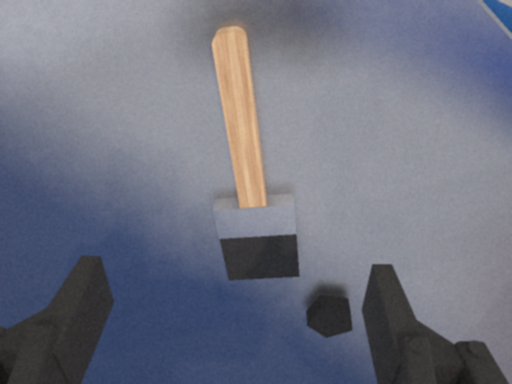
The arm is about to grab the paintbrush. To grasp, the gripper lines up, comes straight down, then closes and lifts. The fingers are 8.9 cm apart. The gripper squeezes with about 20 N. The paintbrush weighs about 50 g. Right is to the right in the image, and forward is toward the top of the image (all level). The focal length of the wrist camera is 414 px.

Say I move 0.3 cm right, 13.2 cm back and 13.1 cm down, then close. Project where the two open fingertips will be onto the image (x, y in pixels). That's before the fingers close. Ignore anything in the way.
(200, 270) and (314, 273)

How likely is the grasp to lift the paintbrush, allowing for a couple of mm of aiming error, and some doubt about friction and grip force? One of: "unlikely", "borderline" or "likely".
likely
